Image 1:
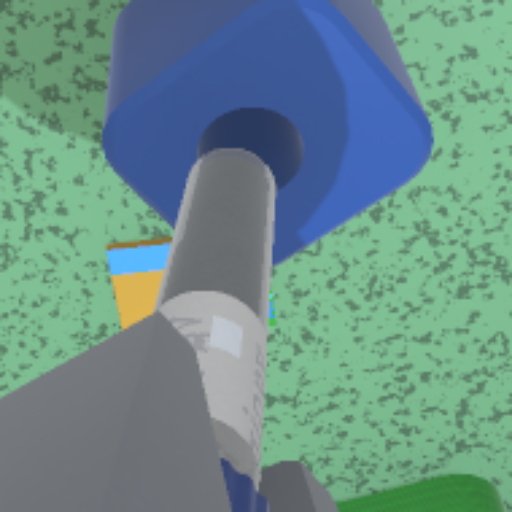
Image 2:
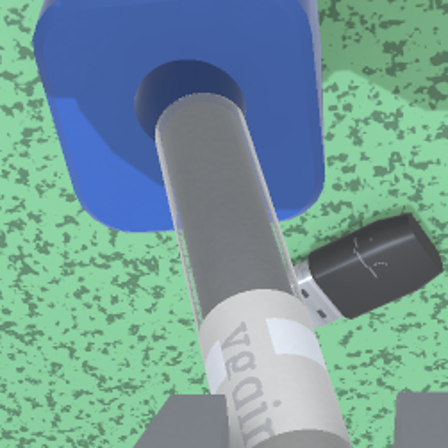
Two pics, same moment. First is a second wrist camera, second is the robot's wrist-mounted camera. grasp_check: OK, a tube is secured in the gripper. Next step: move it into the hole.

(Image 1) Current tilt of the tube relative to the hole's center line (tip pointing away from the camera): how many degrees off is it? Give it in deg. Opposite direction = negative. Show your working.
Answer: If it were straight, the tube would be seen about 34° from end-on
It's seen about 24° from end-on
Its back end leans 34 - 24 = 10° closer to the camera, so its tip points farther from the camera
Final answer: 10
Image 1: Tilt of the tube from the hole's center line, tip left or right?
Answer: right
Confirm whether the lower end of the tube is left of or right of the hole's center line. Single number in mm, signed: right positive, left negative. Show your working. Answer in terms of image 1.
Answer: Tip at (231,185), hole at (250,153)
Gap along the axis ≈ 8.8 mm
Pushed straight in, it lands at (228,152)
Its miss has a component of 21.6 px left
Scale that way ≈ 6.8 px/mm
Offset = 21.6 / 6.8 = 3.2 mm
Final answer: -3.2
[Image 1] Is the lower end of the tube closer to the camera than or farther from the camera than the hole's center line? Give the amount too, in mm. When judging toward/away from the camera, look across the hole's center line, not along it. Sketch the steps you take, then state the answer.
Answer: Image 1: tip at (231,185), hole at (250,153)
Image 2: tip at (199,129), hole at (190,108)
Let g be the gap along the axis, d the offset away from image 1's camera, and s the offset to the right in image 1
s ≈ -3.2 mm
In image 1 it looks 4.1 mm out along the axis: 0.54 g + 0.84 d + 0.02 s = 4.1
In image 2 it looks 2.5 mm out along the axis: 0.56 g - 0.25 d + 0.79 s = 2.5
Solving: g = 8.7 mm, d = -0.6 mm
Final answer: 0.6 mm closer
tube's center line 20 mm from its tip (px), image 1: (221,253)
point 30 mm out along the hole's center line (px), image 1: (267,285)
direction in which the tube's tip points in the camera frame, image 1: [0.12, -0.33, 0.93]
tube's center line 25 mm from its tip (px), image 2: (231,246)
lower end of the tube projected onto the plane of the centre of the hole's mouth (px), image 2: (203,93)
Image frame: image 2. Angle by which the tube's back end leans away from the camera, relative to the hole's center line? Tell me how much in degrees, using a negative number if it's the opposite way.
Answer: -2
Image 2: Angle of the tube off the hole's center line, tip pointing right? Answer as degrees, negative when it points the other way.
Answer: -12
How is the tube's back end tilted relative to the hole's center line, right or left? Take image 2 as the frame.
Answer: right
